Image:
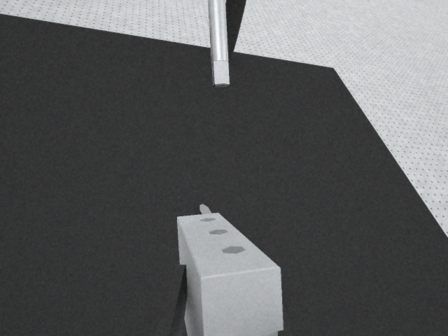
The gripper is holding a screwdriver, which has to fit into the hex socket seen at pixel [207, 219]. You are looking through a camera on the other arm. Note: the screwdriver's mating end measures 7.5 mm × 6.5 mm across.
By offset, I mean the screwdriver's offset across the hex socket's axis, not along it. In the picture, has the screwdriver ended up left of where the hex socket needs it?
No
